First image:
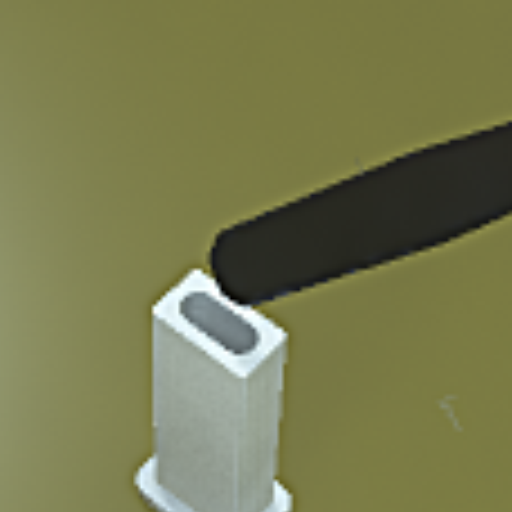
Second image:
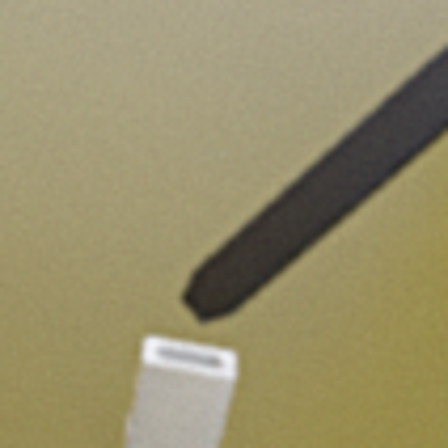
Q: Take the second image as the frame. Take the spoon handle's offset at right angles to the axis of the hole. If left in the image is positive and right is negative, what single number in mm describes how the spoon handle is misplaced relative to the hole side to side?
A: +1.1 mm
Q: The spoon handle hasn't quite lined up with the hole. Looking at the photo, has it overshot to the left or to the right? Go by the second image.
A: It has overshot to the left.
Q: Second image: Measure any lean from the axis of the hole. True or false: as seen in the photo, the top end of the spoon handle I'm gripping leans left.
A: False
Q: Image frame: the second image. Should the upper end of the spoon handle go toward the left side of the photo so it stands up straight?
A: Yes
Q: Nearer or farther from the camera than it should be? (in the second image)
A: farther
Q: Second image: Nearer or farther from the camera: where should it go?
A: nearer
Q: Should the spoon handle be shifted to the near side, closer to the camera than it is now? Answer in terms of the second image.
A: Yes
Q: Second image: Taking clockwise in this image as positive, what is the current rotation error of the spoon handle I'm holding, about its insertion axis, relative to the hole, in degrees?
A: +23°
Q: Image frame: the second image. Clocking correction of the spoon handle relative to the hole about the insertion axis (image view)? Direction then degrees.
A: CCW 23 deg
